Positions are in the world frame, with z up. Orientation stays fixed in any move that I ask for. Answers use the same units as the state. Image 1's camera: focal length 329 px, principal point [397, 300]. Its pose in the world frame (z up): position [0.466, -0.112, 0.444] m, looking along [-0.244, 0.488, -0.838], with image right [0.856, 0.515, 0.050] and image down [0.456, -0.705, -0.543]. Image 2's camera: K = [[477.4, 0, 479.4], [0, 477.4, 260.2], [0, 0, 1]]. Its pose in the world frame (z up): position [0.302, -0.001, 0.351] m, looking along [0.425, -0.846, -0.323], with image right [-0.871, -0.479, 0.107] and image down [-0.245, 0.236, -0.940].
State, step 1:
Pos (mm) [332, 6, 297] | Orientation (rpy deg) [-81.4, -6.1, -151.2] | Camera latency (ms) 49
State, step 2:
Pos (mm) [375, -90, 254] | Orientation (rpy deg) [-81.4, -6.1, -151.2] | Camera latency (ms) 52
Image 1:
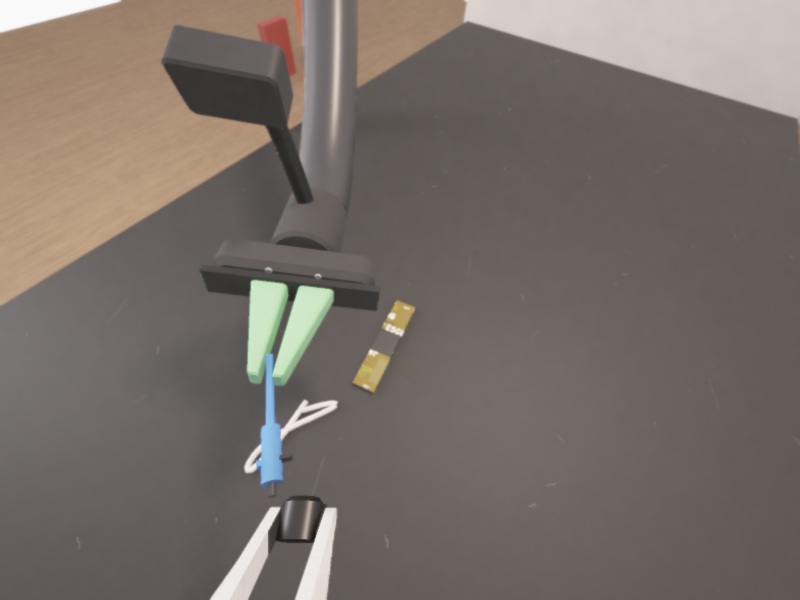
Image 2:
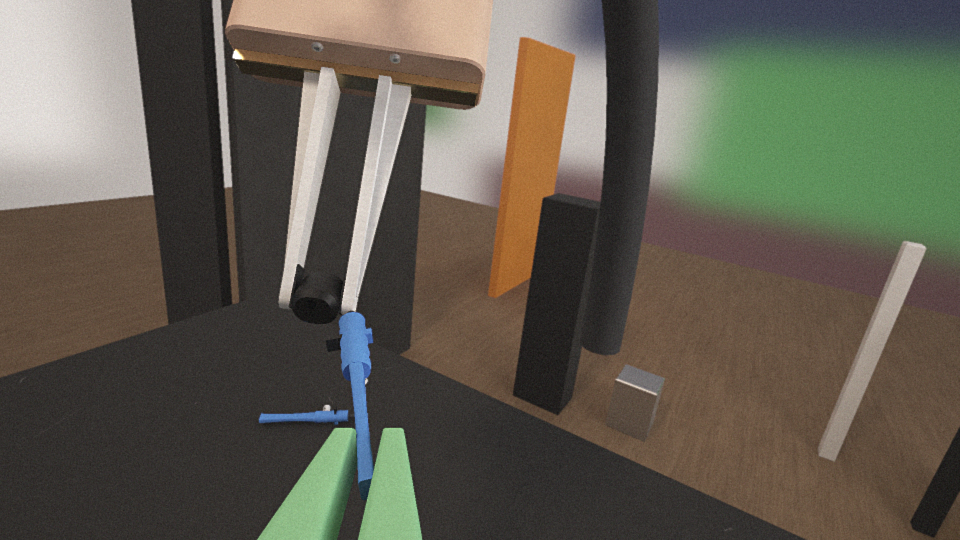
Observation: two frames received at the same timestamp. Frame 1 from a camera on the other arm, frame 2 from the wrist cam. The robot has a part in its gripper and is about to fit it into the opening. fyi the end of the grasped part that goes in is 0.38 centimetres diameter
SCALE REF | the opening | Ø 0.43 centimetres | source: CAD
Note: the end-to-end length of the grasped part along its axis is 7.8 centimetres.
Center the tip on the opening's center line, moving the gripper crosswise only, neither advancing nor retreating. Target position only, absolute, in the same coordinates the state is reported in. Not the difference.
[388, -82, 256]
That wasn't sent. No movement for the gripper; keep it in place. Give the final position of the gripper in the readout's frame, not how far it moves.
[375, -90, 254]
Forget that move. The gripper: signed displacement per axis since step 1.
[43, -96, -43]
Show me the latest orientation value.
[-81.4, -6.1, -151.2]
